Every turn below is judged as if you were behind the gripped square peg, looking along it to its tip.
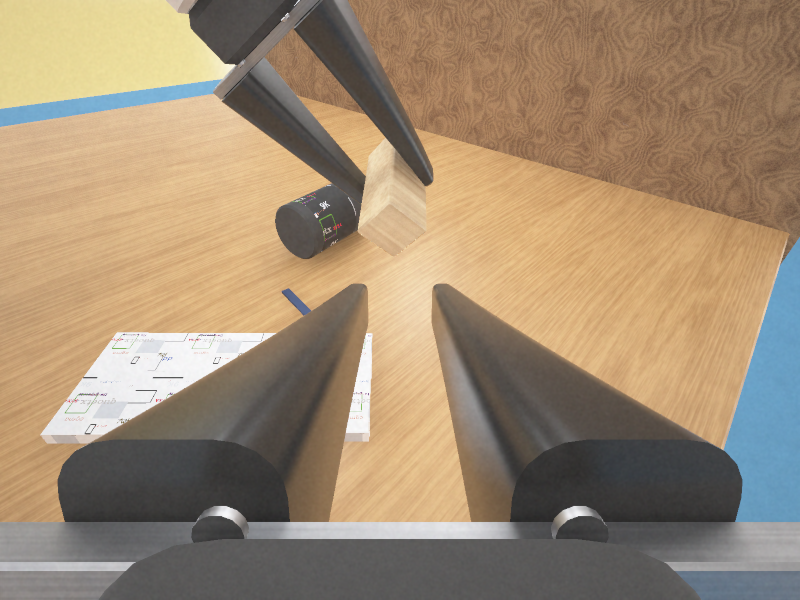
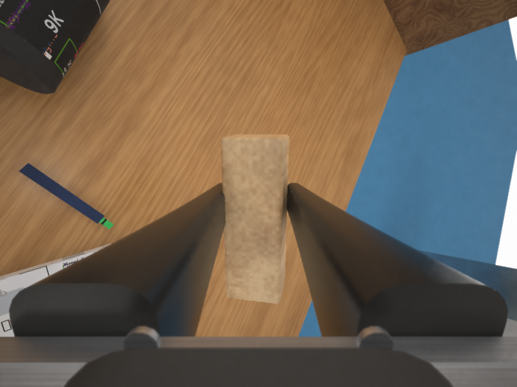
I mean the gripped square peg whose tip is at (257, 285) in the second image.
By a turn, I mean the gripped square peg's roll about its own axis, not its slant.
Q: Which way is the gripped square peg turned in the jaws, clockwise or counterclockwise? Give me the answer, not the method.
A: clockwise

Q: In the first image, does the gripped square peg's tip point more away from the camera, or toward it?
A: toward

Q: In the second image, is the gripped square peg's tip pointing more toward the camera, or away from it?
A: away

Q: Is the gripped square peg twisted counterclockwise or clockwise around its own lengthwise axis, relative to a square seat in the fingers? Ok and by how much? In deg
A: 11.0 degrees clockwise
